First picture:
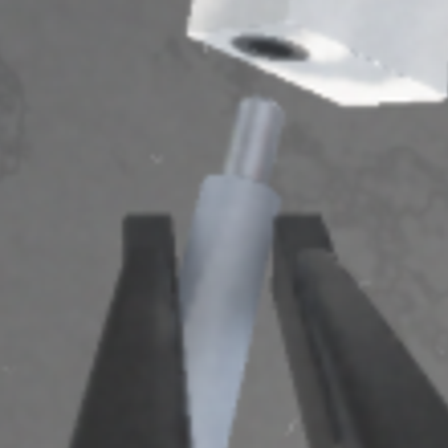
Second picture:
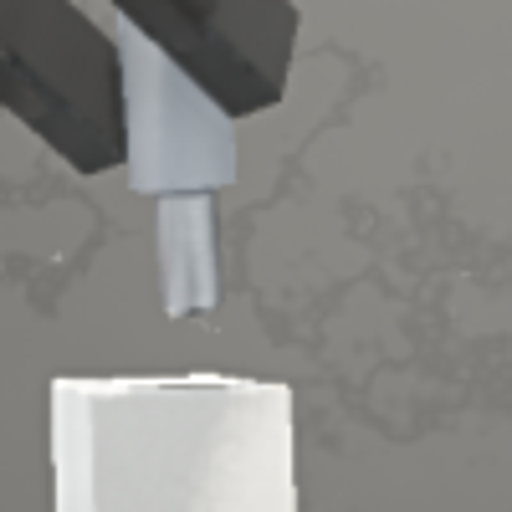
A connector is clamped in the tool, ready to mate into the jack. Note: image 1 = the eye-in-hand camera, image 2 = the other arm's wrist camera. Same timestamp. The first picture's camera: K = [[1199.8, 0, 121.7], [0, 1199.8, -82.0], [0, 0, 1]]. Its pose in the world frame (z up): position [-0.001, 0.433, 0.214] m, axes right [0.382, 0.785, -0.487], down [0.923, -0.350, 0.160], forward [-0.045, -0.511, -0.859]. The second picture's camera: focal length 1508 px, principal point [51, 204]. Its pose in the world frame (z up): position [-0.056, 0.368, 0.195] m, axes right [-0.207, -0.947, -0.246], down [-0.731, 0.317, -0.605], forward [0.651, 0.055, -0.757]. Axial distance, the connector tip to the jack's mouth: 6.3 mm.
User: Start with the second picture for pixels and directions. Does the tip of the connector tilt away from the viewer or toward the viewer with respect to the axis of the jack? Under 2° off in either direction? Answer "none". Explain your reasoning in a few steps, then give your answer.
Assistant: If it were straight, the connector would be seen about 90° from end-on
It's seen about 79° from end-on
Its back end leans 90 - 79 = 11° toward the viewer, so its tip points away from the viewer
Answer: Away
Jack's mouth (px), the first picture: [270, 48]
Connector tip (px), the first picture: [262, 104]
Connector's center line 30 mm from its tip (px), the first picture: [201, 361]
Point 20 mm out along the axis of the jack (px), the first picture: [244, 219]
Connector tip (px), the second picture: [193, 311]
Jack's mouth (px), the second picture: [185, 387]
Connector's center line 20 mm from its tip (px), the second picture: [176, 78]
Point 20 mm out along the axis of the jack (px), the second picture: [177, 151]
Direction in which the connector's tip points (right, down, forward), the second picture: [0.08, 0.99, 0.11]
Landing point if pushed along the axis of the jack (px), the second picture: [196, 386]
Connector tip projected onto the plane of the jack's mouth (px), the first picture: [270, 52]
